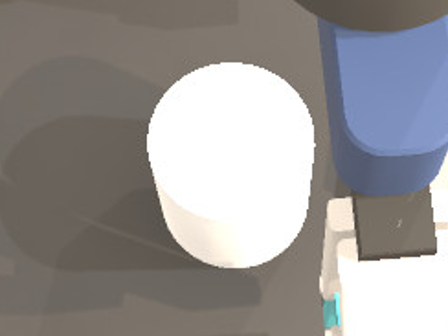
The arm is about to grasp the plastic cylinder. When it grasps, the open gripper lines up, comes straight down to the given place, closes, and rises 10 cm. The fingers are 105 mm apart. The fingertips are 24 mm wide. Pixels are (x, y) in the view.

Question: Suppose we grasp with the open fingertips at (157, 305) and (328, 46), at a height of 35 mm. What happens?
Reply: It's held firmly, and lifts cleanly.
